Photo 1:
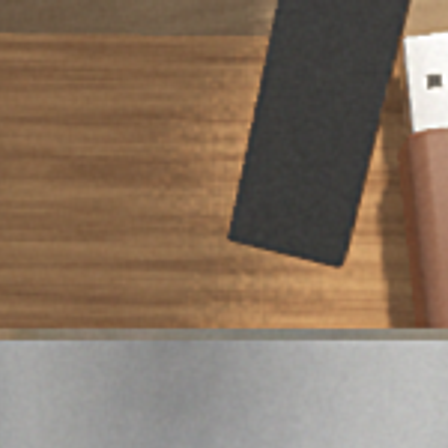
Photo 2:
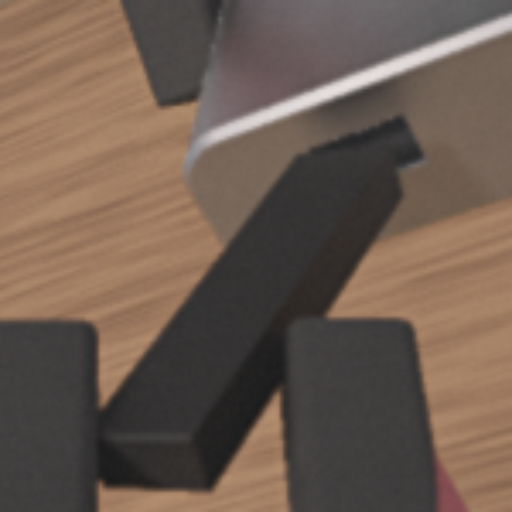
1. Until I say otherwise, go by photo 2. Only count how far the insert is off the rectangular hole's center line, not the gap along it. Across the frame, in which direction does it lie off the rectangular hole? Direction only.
left
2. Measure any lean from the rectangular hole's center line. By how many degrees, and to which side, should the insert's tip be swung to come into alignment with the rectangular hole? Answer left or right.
16 degrees, left
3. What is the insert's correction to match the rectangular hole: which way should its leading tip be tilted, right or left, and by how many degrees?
Left, 16 degrees
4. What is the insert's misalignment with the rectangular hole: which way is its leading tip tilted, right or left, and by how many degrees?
Right, 16 degrees
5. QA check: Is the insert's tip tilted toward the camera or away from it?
The tip is tilted 4° away from the camera.
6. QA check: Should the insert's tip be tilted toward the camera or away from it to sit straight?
The tip should be tilted 4° toward the camera.
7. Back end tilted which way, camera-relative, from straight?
Toward the camera.
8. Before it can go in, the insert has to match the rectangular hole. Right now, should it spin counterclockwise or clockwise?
counterclockwise
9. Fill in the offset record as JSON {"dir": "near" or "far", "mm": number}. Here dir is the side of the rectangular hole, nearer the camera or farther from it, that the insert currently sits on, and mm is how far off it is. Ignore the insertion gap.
{"dir": "near", "mm": 1.9}
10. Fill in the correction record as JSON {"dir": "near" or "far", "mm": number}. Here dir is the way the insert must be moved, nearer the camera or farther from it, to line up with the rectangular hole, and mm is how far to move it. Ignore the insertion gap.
{"dir": "far", "mm": 1.9}
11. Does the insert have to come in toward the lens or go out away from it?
out
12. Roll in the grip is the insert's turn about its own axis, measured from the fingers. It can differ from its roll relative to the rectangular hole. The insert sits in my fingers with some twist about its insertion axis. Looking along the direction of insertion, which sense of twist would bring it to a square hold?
Clockwise
